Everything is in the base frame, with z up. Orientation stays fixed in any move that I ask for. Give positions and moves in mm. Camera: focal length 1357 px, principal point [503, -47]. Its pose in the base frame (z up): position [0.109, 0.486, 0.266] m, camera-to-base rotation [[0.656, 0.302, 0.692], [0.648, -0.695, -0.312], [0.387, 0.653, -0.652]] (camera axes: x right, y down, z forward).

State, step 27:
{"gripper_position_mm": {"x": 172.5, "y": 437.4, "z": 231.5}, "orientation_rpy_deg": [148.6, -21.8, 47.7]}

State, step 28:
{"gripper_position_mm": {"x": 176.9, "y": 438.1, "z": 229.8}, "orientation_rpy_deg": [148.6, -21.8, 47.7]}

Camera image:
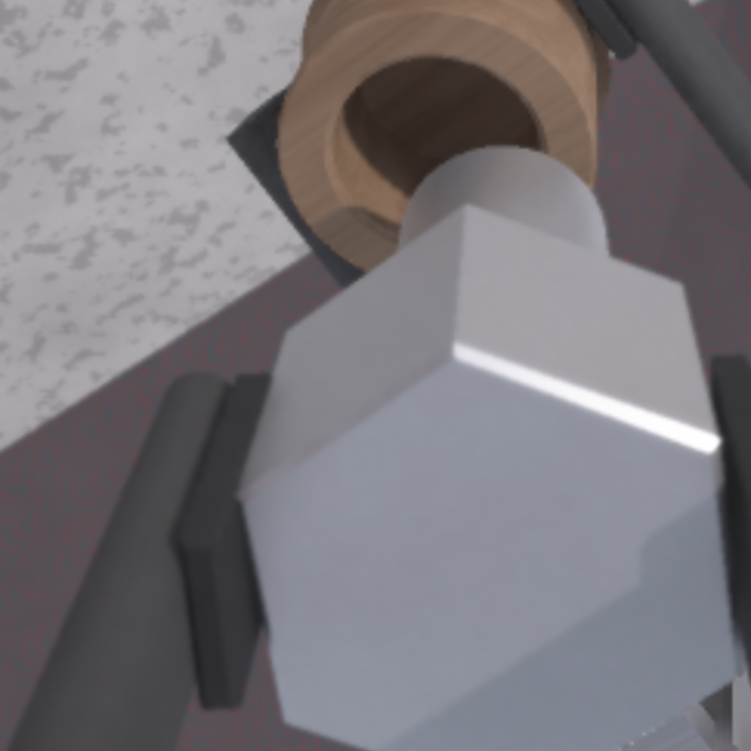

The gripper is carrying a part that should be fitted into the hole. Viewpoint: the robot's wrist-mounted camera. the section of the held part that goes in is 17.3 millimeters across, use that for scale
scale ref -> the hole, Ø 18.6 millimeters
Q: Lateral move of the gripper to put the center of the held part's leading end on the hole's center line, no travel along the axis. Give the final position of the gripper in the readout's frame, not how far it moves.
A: {"x": 170.7, "y": 437.3, "z": 225.4}

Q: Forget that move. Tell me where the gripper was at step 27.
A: {"x": 172.5, "y": 437.4, "z": 231.5}

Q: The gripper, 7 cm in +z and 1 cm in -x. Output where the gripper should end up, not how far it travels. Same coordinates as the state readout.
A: {"x": 166.9, "y": 438.1, "z": 299.8}
